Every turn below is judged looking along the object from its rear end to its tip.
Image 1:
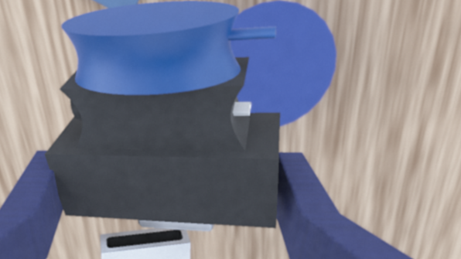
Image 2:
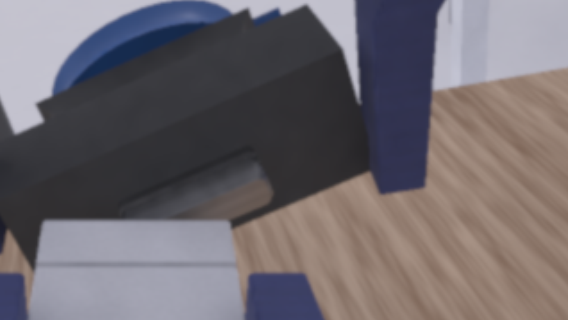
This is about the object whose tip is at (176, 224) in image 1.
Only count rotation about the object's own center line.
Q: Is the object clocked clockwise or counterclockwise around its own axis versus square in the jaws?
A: clockwise

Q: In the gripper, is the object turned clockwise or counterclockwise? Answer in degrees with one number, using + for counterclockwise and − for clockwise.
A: -12
